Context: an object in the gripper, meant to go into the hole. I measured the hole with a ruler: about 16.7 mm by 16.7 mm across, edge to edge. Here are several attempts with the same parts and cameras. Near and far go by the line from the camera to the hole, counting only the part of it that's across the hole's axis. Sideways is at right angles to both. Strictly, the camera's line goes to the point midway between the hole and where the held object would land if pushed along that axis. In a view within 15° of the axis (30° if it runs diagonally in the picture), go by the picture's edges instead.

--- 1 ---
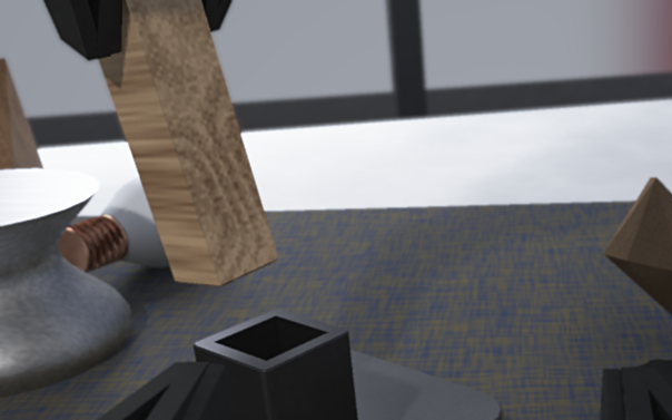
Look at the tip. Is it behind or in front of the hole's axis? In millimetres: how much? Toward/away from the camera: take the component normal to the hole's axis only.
8.8 mm behind
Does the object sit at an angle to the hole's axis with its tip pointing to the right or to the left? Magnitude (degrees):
8° right
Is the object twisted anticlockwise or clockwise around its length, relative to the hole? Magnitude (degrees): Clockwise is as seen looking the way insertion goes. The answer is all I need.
0°
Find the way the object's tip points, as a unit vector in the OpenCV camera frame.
[0.18, 0.91, 0.39]

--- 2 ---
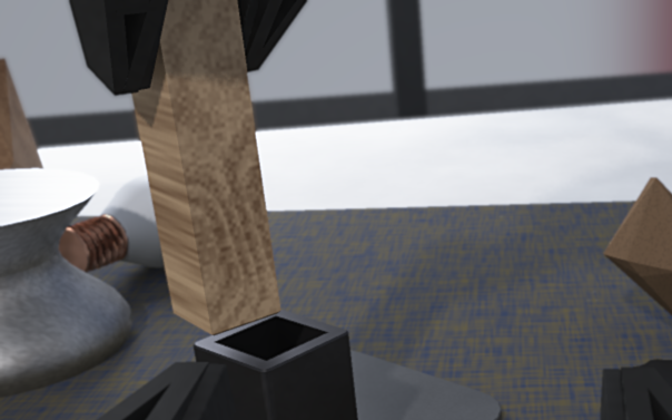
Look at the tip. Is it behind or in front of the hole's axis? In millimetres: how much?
0.7 mm in front
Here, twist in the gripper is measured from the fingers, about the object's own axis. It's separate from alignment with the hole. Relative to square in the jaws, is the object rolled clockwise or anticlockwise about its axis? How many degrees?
9° clockwise
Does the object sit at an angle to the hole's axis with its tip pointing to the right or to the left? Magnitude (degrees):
0°
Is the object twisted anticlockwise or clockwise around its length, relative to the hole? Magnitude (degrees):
9° clockwise
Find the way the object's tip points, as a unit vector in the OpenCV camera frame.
[0.02, 0.90, 0.43]

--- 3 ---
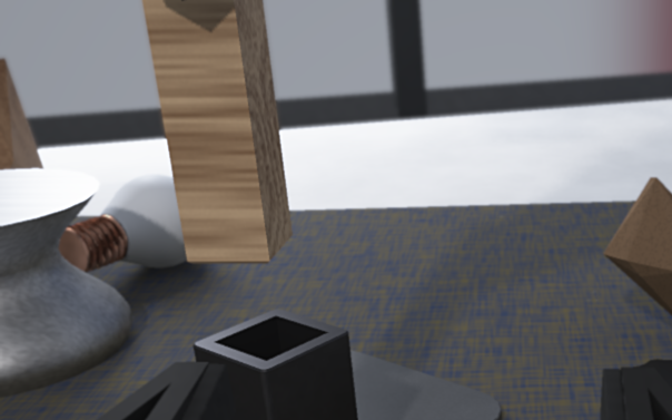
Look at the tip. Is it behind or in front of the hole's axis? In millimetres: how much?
8.3 mm in front
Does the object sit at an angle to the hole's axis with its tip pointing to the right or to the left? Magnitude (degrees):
0°
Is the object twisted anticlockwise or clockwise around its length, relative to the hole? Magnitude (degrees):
33° anticlockwise
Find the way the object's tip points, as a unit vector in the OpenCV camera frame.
[0.02, 0.91, 0.41]

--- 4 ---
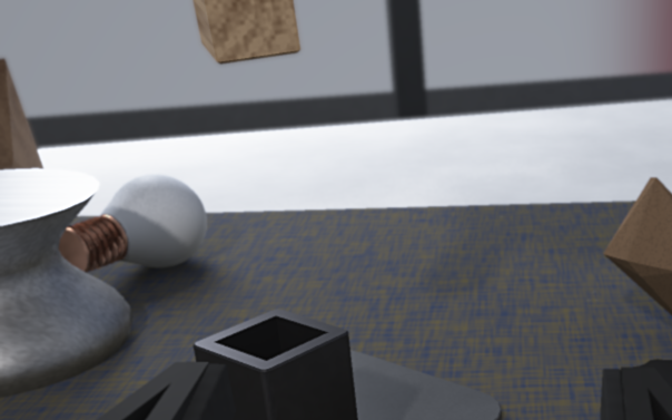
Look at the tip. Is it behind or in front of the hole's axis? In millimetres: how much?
3.5 mm behind
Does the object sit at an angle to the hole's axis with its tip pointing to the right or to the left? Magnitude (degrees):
2° right
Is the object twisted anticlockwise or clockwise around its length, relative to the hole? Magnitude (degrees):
28° clockwise
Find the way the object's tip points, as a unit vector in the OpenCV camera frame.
[0.03, 0.85, 0.52]

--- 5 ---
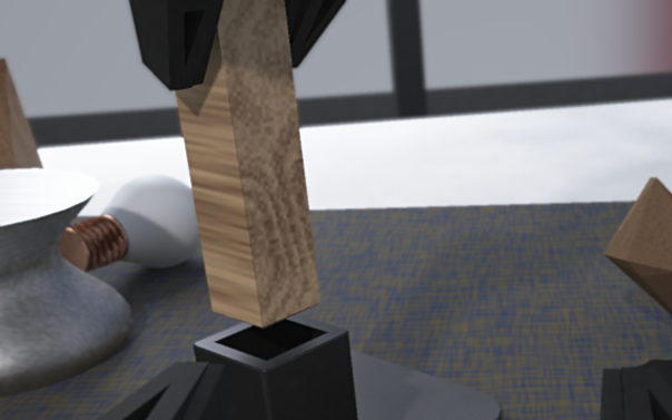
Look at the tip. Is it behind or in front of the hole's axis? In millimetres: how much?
0.0 mm
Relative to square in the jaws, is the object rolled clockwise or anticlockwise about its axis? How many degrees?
0°
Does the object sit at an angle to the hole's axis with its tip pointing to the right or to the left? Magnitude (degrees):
0°
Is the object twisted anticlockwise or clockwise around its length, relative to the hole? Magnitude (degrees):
0°
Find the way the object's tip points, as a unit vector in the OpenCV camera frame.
[0.02, 0.91, 0.41]

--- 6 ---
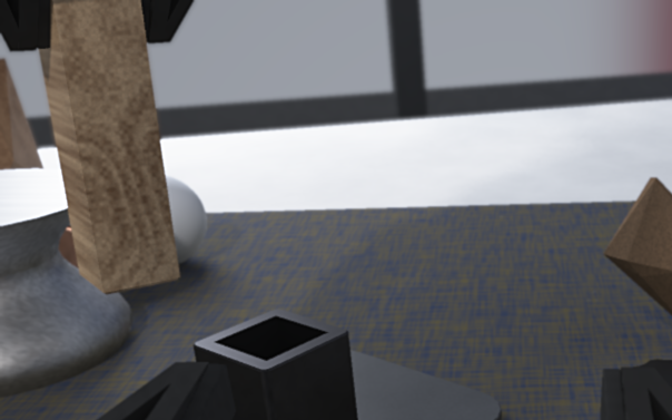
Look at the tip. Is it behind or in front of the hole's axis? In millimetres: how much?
14.9 mm behind
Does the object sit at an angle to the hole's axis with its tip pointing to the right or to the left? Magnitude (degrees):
2° left
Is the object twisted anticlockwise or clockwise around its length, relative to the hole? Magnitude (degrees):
14° clockwise
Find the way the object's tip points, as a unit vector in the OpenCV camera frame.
[0.00, 0.93, 0.37]

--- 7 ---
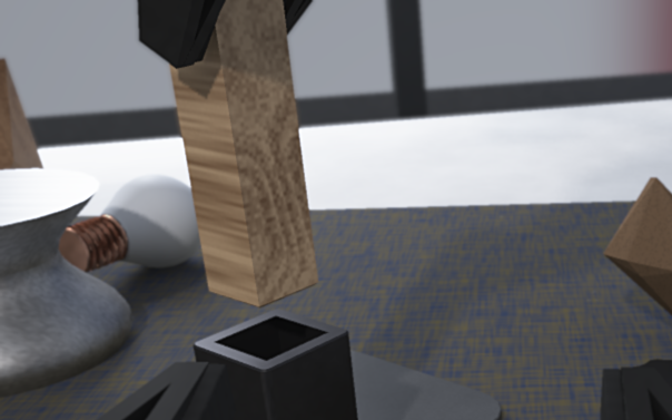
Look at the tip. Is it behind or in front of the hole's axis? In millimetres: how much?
0.0 mm
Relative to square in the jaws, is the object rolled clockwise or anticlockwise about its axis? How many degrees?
16° clockwise
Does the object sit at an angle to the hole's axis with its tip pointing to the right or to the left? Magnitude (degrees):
0°
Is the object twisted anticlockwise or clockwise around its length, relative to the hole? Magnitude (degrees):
0°
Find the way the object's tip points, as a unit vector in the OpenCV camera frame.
[0.03, 0.91, 0.41]

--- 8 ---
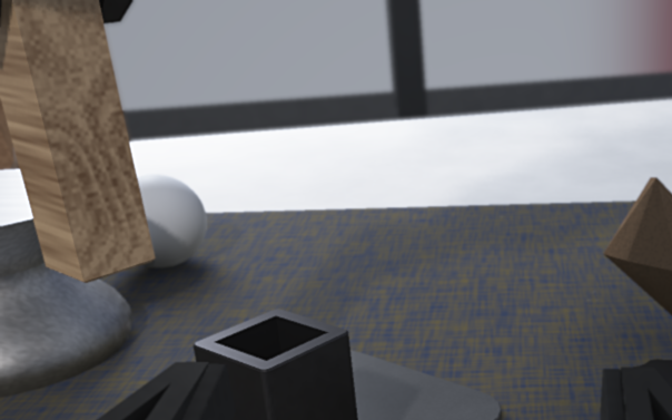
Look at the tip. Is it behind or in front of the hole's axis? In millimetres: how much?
14.6 mm behind
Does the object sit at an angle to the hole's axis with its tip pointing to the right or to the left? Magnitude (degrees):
1° right
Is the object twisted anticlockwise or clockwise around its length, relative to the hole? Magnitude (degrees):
4° clockwise
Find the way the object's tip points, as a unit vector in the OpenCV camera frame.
[0.04, 0.91, 0.42]
